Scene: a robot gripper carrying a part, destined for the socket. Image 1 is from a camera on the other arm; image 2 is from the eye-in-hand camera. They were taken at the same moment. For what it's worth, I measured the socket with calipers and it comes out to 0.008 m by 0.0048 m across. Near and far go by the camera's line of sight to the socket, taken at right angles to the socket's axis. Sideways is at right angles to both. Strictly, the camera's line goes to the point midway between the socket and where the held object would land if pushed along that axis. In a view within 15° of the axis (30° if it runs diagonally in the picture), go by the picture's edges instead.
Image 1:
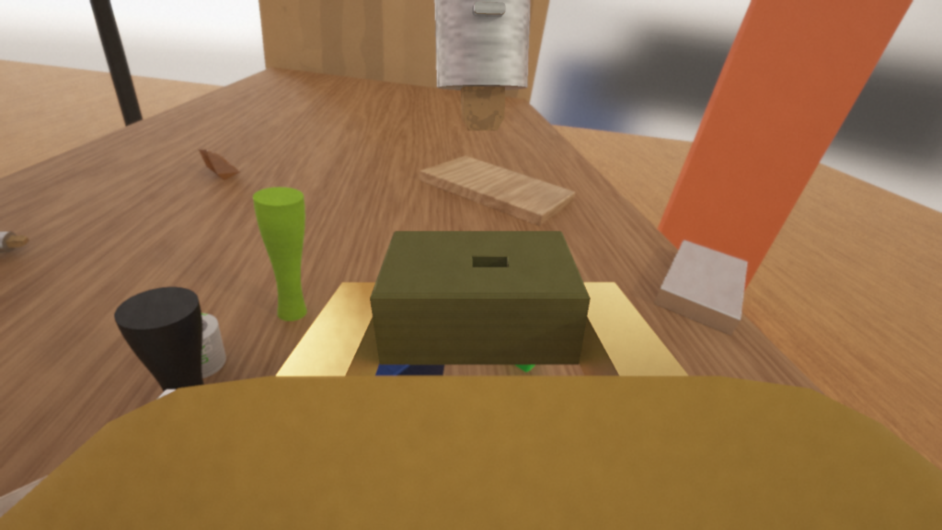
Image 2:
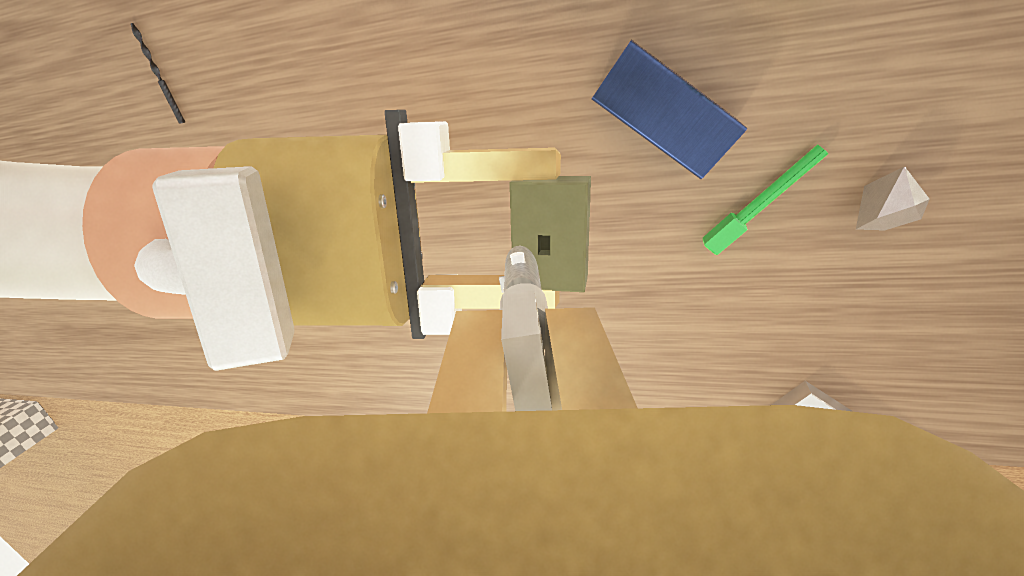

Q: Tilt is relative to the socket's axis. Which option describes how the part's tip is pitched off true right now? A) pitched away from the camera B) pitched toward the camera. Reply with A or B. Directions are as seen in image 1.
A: B

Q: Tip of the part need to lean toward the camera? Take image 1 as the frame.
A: No

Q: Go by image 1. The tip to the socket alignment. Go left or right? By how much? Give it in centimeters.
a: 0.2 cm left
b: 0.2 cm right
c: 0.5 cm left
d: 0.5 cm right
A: b

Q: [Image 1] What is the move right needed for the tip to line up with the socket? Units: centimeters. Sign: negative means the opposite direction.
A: +0.2

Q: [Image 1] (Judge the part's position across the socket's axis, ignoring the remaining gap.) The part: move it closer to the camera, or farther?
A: Farther
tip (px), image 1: [482, 130]
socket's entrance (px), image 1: [490, 261]
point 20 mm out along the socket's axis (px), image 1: [492, 173]
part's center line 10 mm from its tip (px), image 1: [482, 70]
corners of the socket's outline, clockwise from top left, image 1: [472, 255], [507, 255], [509, 266], [472, 266]
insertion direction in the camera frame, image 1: [0.00, 0.86, 0.51]
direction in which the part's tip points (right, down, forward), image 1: [0.01, 0.95, 0.30]
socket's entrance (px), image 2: [543, 245]
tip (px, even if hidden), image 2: [521, 262]
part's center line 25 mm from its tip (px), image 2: [522, 290]
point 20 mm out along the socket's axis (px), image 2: [534, 261]
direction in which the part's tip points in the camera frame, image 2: [0.00, -0.36, 0.93]
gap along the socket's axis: 2.9 cm
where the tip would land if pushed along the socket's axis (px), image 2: [536, 239]
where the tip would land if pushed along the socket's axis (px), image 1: [480, 268]

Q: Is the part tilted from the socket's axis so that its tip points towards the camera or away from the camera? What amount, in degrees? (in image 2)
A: 7° away

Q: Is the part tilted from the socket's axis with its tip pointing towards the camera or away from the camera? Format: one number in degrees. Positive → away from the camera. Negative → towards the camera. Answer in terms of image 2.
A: +7
